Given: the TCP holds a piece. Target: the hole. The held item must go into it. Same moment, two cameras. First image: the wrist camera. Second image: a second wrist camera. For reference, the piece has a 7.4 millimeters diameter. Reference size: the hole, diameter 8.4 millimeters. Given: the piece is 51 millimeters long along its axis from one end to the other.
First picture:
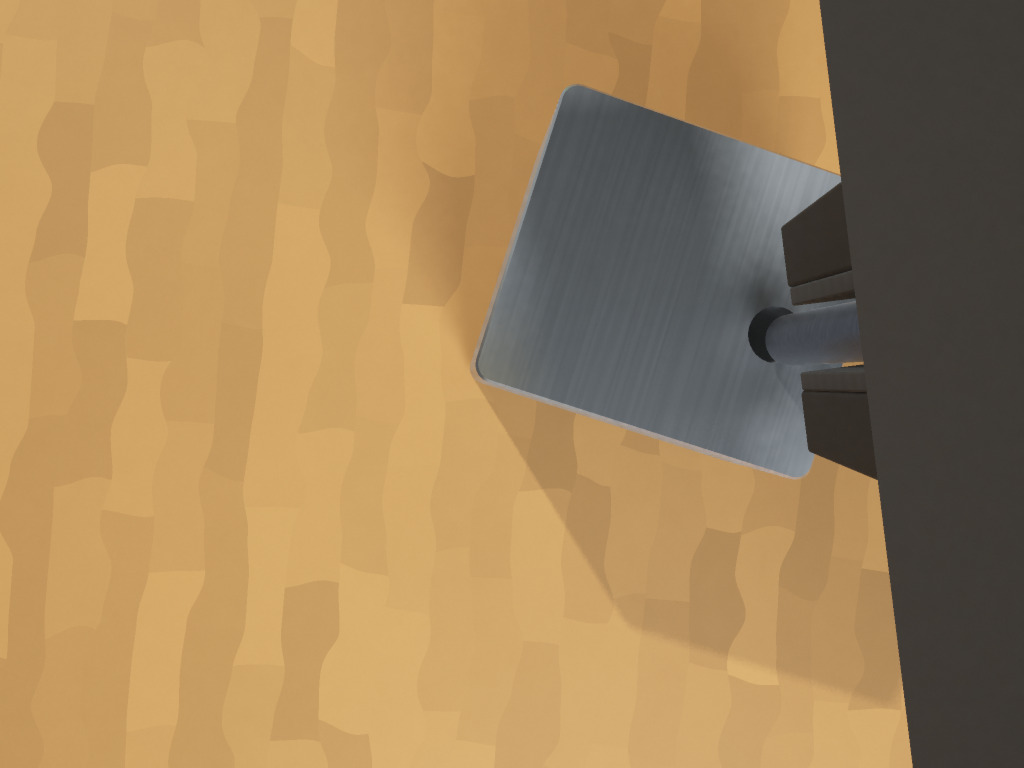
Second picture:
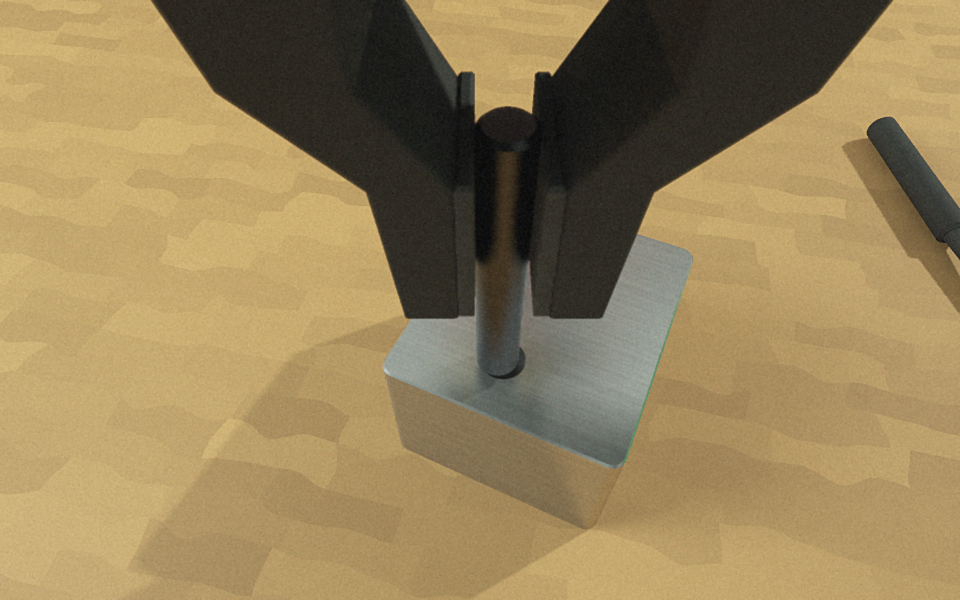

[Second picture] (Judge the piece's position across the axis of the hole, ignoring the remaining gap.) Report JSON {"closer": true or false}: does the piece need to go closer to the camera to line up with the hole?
{"closer": false}
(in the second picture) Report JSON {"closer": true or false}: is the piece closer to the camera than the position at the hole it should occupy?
{"closer": true}
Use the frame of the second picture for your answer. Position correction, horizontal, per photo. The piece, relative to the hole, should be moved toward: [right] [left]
Right
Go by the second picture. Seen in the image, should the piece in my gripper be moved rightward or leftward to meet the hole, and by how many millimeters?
Rightward, 1 mm
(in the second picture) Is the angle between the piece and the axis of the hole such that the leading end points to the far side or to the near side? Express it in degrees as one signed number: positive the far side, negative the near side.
3
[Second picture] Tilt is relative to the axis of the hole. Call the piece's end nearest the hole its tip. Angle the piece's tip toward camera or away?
toward
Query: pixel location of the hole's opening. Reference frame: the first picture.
(775, 334)
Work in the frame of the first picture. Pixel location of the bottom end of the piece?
(787, 340)
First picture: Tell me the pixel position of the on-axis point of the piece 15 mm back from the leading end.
(839, 333)
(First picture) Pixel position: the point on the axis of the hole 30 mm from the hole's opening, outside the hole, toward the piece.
(879, 319)
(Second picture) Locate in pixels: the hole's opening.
(502, 359)
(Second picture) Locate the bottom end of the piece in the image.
(497, 358)
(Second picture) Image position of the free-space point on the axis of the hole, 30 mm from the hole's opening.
(509, 246)
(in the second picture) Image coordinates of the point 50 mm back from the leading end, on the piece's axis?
(508, 132)
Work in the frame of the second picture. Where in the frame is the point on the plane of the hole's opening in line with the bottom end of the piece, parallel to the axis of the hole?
(497, 363)
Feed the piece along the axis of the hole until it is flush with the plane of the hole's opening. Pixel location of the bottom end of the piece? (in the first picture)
(783, 341)
